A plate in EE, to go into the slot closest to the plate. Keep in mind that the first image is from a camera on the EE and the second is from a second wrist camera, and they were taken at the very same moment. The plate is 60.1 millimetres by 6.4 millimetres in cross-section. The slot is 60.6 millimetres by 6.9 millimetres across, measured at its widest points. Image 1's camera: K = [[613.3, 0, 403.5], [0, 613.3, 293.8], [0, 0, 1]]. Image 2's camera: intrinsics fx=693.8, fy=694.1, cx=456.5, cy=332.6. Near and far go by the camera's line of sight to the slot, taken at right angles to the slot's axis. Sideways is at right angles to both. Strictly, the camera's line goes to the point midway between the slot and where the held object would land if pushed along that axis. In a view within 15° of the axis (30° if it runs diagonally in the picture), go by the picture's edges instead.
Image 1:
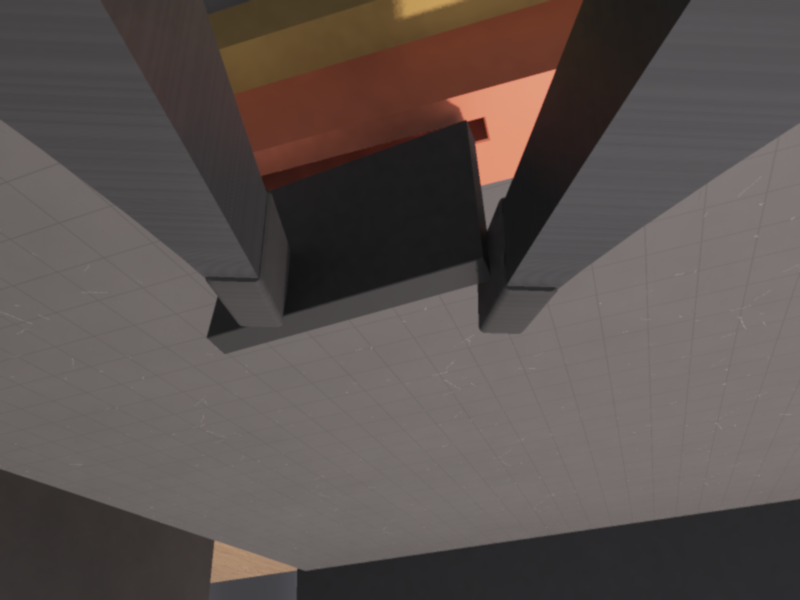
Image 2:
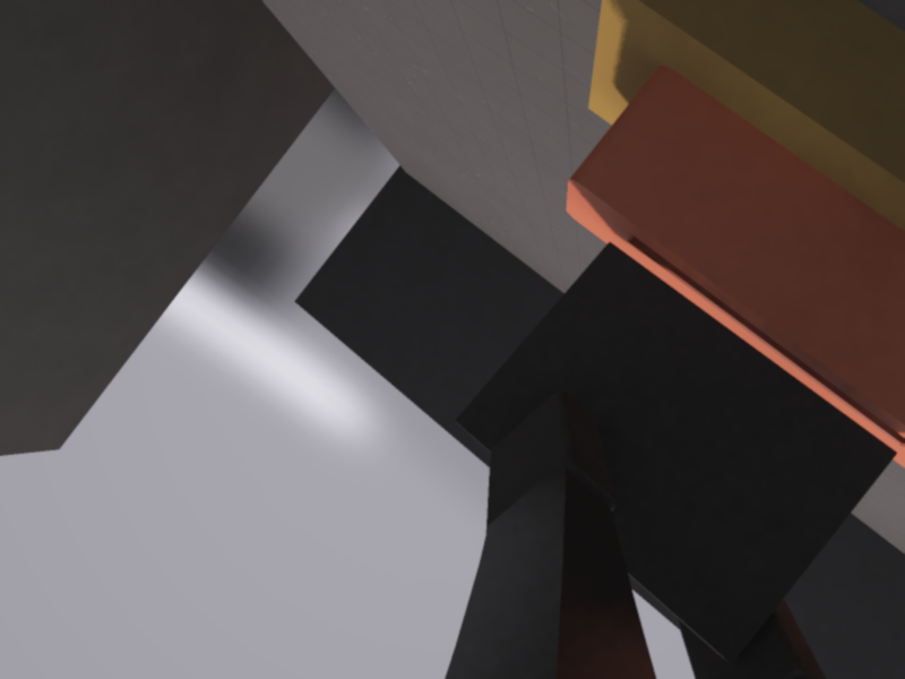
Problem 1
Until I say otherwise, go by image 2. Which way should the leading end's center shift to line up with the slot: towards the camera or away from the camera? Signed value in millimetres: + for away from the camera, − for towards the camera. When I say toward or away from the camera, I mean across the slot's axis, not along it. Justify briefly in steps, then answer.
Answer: Image 2: leading end at (740, 343), slot at (765, 339)
Image 1: leading end at (354, 171), slot at (366, 160)
Let g be the gap along the axis, d the offset away from image 2's camera, and s the offset to the right in image 2
s ≈ -2.8 mm
In image 2 it looks 3.1 mm out along the axis: 0.98 g + 0.2 d = 3.1
In image 1 it looks 2.5 mm out along the axis: 0.69 g + 0.64 d - 0.33 s = 2.5
Solving: g = 3.4 mm, d = -1.2 mm
Answer: 1.2
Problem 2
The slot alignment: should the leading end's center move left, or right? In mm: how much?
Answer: right, 2.8 mm
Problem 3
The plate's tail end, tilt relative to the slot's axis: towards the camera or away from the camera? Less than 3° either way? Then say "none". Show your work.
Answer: If it were straight, the plate would be seen about 80° from end-on
It's seen about 71° from end-on
Its tail end leans 80 - 71 = 9° towards the camera, so its leading end points away from the camera
Answer: towards
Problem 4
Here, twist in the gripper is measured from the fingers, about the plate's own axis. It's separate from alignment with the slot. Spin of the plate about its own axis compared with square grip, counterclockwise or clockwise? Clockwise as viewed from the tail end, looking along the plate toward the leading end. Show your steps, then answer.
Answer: Across its leading end, its midline runs from (608, 246) to (889, 453)
Square in the fingers, that would run from (627, 230) to (843, 447)
So it's rolled about 26° counterclockwise
Answer: counterclockwise
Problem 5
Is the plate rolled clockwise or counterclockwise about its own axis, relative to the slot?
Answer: counterclockwise
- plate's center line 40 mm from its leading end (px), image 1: (343, 293)
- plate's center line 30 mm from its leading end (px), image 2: (635, 470)
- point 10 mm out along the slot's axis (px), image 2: (729, 382)
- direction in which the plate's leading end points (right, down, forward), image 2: [0.66, -0.75, 0.09]
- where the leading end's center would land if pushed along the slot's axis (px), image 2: (752, 329)
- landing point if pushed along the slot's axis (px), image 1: (353, 161)
